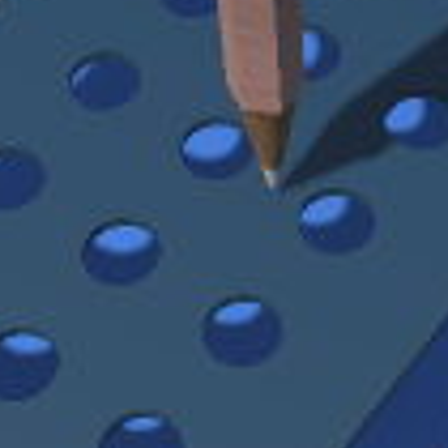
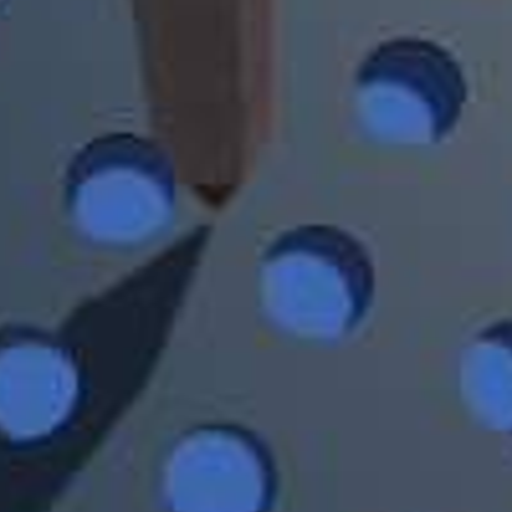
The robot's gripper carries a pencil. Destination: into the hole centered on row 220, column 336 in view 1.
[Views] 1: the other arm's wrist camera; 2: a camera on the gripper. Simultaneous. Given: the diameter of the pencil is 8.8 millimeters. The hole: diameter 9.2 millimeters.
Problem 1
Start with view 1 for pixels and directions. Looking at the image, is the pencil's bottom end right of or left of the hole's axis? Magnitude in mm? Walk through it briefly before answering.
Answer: Bottom at (273,184), hole at (336,220)
Gap along the axis ≈ 2.1 mm
Pushed straight in, it lands at (274,195)
Its miss has a component of 60.5 px left
Scale that way ≈ 8.51 px/mm
Offset = 60.5 / 8.51 = 7.1 mm
Answer: 7.1 mm left

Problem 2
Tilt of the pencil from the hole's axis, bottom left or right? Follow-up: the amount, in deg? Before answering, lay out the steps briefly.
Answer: Bottom at (273,184)
30 mm back along its center line: (261,29)
If it were straight, that would be at (260,24)
The difference has a component of 1.4 px right
At about 9.41 px/mm, that's 1.4 / 9.41 = 0.1 mm
Its top leans asin(0.1 / 30) = 0° that way
Answer: 0°

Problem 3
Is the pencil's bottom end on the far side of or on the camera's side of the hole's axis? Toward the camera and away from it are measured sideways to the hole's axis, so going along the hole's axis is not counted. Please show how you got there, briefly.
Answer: View 1: bottom at (273,184), hole at (336,220)
View 2: bottom at (216,208), hole at (120,187)
Let g be the gap along the axis, d the offset away from view 1's camera, and s the offset to the right in view 1
s ≈ -7.1 mm
In view 1 it looks 4.5 mm out along the axis: 0.55 g + 0.83 d + 0.02 s = 4.5
In view 2 it looks -3.0 mm out along the axis: 0.26 g - 0.96 d - 0.06 s = -3.0
Solving: g = 2.2 mm, d = 4.2 mm
Answer: Far side
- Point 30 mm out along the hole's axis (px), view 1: (329,62)
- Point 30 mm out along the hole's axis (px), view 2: (101,79)
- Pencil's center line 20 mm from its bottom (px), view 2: (211,135)
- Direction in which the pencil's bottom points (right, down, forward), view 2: [0.00, 0.34, 0.94]
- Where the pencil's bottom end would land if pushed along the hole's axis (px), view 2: (216,214)

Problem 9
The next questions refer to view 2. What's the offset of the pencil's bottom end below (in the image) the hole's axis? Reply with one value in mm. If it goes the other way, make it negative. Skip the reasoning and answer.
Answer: 2.3
